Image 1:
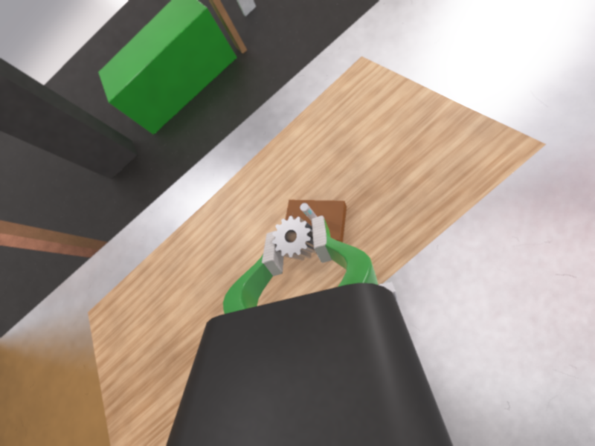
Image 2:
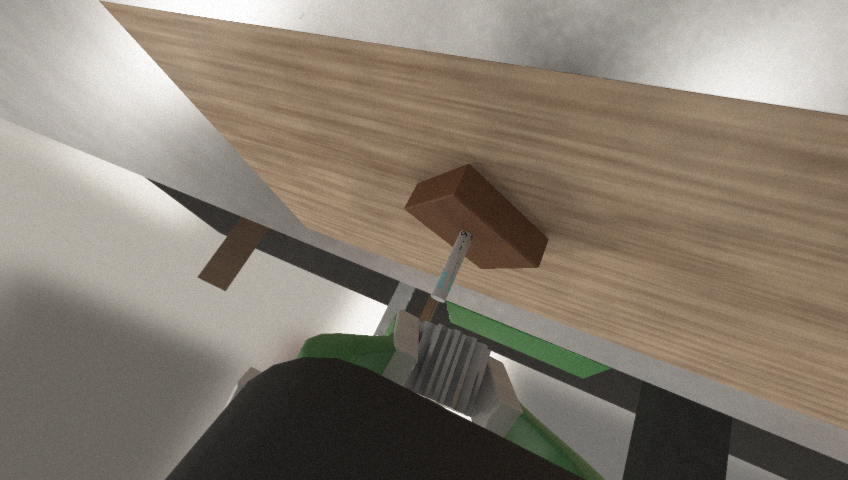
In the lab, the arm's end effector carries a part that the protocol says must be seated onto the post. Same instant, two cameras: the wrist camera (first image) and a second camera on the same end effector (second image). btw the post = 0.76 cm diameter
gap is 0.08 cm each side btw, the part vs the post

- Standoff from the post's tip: 20 mm
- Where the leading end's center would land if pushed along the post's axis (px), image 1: [309, 247]
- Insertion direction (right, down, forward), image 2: [0.42, -0.84, 0.36]
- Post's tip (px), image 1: [304, 206]
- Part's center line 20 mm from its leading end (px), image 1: [292, 237]
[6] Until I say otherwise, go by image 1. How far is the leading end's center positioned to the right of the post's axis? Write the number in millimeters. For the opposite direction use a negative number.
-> +5
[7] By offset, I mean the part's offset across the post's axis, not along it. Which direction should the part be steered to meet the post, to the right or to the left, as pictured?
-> It should be steered to the left.
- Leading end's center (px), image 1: [302, 242]
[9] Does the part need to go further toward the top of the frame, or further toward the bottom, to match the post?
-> Further toward the top
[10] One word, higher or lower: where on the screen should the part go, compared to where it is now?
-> higher
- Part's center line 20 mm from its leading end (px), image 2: [434, 391]
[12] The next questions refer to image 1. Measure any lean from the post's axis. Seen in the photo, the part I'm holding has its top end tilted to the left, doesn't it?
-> Yes
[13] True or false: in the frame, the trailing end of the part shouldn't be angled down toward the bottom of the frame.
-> True
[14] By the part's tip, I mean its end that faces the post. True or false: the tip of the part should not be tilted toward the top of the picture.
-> True
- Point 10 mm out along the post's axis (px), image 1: [300, 202]
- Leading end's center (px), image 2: [453, 337]
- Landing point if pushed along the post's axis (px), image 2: [472, 290]
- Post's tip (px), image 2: [437, 298]
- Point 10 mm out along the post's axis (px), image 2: [429, 317]
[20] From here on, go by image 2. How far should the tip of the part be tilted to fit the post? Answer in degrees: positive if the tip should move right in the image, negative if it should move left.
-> +3°
